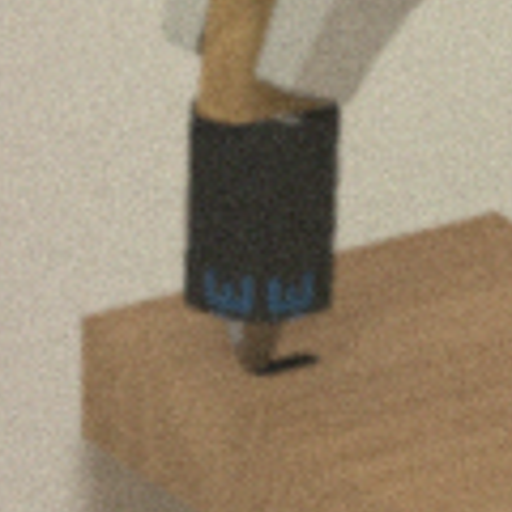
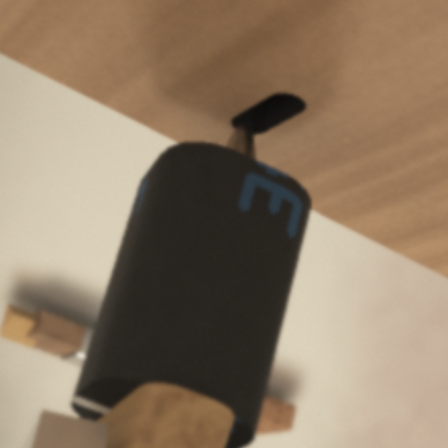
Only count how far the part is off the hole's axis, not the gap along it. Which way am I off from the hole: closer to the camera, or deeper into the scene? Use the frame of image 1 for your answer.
Closer to the camera.
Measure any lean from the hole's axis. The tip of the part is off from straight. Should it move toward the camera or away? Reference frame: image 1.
away
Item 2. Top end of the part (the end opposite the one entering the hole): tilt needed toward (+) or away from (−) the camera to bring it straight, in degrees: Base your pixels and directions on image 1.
7°
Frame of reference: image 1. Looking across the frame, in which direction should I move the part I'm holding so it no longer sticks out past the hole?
To the right.
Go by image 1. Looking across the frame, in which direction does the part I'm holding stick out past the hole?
To the left.
